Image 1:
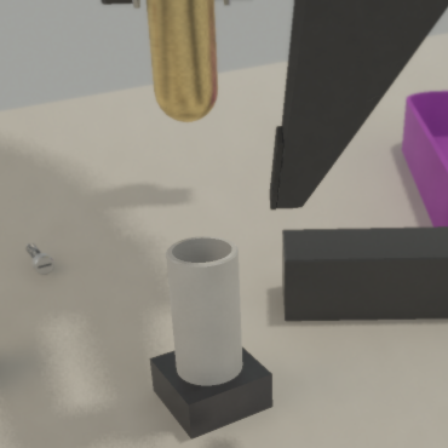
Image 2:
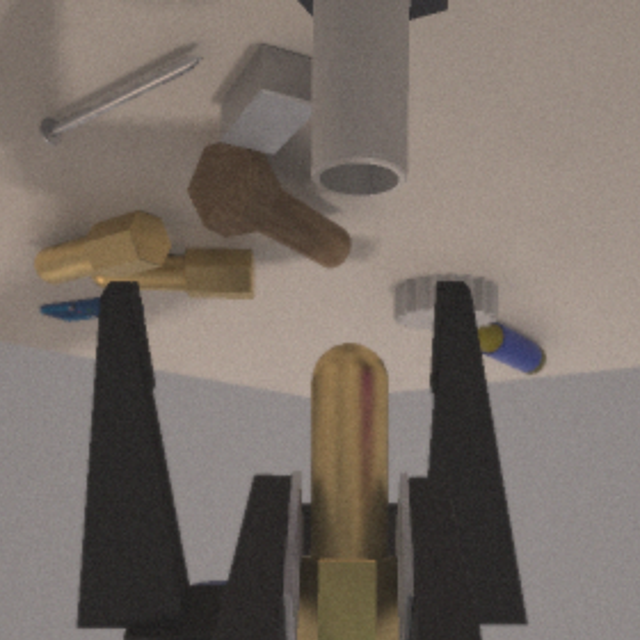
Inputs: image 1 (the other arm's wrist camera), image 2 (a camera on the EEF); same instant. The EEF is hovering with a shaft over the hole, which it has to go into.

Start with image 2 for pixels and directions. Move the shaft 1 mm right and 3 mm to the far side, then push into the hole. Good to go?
Yes. It's already straight, so go ahead.
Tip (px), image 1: [188, 121]
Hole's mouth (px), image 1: [202, 249]
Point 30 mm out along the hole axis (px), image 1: [193, 124]
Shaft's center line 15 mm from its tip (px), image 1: [183, 49]
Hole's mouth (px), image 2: [359, 179]
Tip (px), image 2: [350, 344]
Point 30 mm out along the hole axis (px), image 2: [357, 346]
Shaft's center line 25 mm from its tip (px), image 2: [349, 483]
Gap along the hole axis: 30 mm
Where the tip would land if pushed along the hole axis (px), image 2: [352, 173]
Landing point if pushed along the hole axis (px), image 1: [196, 245]
